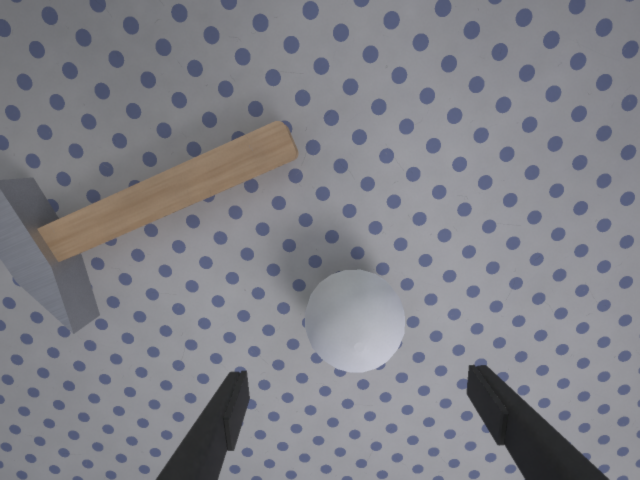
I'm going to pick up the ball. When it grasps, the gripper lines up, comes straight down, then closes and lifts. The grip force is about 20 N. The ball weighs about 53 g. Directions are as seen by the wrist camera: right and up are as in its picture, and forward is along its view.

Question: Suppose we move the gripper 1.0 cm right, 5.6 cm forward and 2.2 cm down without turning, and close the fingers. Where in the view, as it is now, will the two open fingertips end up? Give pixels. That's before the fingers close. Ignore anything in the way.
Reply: (289, 379) and (440, 375)

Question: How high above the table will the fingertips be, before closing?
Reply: 3.8 cm

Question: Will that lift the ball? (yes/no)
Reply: no
